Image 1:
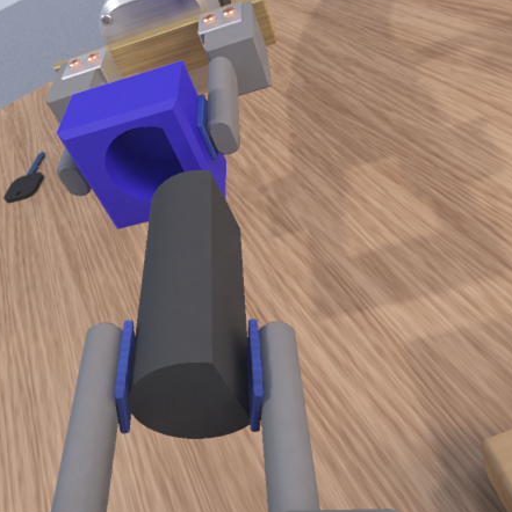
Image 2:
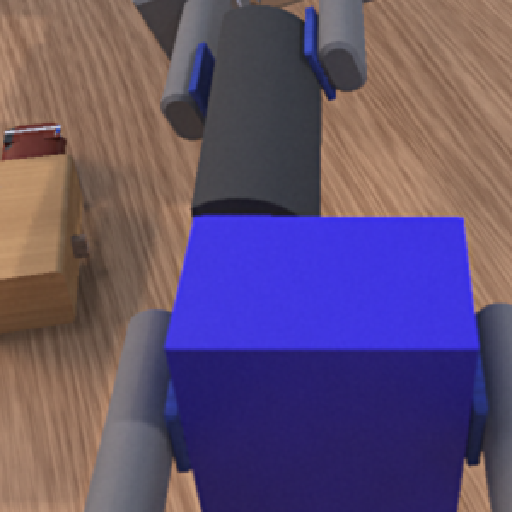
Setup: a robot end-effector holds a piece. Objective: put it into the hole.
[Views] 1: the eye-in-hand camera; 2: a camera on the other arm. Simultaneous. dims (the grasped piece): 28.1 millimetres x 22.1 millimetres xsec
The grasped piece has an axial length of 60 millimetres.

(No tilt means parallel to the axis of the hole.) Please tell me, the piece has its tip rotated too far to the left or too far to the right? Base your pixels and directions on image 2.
Too far to the right.
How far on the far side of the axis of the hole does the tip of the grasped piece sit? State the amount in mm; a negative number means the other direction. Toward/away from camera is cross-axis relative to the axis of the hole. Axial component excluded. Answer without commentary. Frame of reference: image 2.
10.2
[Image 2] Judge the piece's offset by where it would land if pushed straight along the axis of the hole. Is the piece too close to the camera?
No.
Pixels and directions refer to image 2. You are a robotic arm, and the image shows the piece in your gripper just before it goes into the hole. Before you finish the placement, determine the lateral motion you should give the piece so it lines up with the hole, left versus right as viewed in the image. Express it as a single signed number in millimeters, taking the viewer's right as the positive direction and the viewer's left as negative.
+11.8 mm
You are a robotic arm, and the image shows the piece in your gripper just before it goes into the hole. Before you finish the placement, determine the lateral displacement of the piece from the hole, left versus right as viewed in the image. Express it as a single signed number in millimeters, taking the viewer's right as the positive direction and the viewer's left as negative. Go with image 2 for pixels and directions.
-11.8 mm
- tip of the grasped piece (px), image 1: [200, 209]
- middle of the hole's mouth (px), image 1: [152, 165]
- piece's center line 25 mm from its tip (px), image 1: [199, 274]
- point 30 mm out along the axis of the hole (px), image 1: [139, 235]
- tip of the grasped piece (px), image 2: [241, 254]
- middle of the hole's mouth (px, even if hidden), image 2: [308, 291]
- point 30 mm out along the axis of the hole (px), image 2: [317, 162]
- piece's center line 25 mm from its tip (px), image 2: [250, 158]
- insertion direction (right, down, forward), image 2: [0.00, 0.60, -0.80]
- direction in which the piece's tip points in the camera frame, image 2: [0.05, 0.60, -0.80]
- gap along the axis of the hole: 15.2 mm
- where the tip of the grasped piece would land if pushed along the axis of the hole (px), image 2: [230, 325]
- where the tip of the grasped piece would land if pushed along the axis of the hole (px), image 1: [202, 175]
